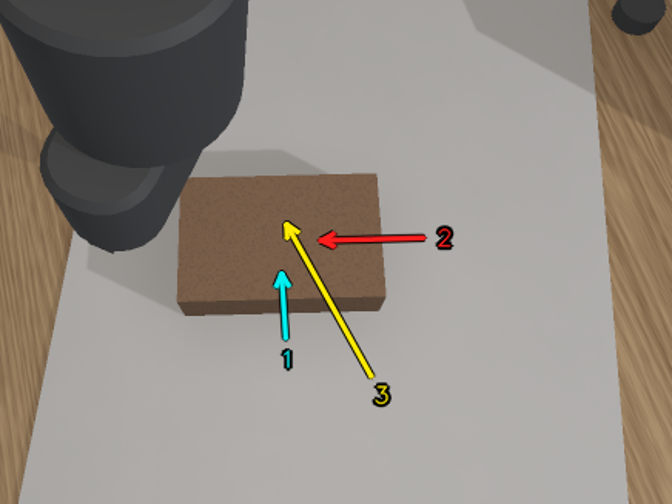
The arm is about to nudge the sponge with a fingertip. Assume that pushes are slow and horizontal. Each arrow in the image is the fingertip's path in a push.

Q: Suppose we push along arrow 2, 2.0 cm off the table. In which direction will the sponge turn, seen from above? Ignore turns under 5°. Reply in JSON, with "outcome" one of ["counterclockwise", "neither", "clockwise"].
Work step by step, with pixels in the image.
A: The push goes from (423, 237) to (321, 240).
In the image, it goes mostly left.
The center of mass is at (280, 244).
The push's line passes through the center of mass.
Pushing left, through the center of mass, slides it with almost no turn.
Answer: {"outcome": "neither"}
